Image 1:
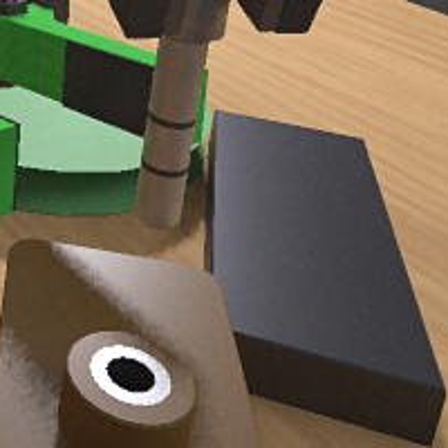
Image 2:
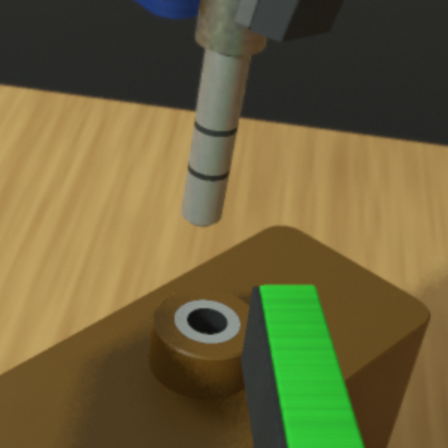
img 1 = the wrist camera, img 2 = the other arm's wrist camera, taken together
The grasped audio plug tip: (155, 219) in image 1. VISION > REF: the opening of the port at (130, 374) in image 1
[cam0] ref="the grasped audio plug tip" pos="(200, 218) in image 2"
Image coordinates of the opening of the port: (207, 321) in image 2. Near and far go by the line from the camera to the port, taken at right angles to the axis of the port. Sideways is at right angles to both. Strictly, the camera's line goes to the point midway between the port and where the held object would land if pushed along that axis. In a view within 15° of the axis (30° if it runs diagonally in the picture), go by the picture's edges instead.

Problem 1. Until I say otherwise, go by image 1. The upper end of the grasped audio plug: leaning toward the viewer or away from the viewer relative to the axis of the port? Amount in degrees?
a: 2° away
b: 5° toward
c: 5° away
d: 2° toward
d
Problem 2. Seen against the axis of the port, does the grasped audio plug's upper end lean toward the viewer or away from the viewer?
Toward
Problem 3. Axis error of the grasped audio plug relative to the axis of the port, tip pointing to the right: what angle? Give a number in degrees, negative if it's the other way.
+1
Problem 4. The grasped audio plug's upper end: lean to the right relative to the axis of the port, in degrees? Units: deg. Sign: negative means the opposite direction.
-1
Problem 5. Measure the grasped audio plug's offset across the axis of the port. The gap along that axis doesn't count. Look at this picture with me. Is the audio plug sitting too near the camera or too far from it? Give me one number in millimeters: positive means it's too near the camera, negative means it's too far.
-4.7 mm
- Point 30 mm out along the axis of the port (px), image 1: (160, 196)
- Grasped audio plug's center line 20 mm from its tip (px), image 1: (175, 95)
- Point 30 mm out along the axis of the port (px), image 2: (229, 175)
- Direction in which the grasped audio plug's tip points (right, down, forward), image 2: [-0.07, 0.79, 0.61]
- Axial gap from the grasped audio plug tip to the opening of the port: 23.4 mm
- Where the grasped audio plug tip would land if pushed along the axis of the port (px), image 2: (185, 330)
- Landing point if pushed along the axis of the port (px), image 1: (133, 353)
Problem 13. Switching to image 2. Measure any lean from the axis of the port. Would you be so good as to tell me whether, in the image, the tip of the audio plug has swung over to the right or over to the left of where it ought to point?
It has swung 2° over to the left.
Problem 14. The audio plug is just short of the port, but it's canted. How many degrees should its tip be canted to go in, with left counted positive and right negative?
-2°
